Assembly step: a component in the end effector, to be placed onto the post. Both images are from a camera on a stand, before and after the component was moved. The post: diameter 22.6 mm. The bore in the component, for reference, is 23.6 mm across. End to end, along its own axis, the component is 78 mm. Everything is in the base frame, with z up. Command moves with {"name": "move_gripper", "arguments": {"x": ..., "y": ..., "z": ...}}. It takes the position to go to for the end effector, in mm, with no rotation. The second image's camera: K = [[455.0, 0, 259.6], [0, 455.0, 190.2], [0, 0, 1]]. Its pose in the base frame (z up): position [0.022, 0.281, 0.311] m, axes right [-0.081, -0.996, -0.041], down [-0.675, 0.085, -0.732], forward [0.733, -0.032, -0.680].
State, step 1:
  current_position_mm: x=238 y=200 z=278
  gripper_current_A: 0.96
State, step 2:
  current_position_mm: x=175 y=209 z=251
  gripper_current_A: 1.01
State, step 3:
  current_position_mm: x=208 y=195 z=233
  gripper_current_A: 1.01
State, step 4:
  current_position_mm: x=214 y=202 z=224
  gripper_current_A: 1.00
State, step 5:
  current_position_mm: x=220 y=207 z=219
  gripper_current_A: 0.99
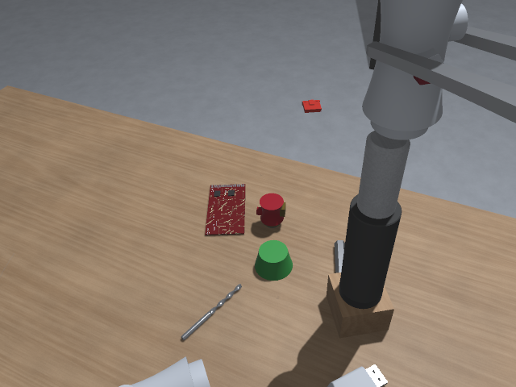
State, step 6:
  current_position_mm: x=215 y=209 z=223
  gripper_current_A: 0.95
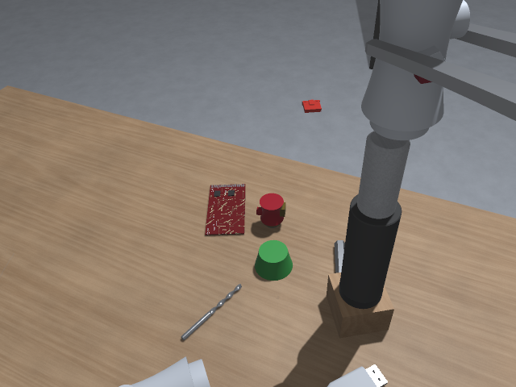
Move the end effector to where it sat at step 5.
{"name": "move_gripper", "arguments": {"x": 220, "y": 207, "z": 219}}
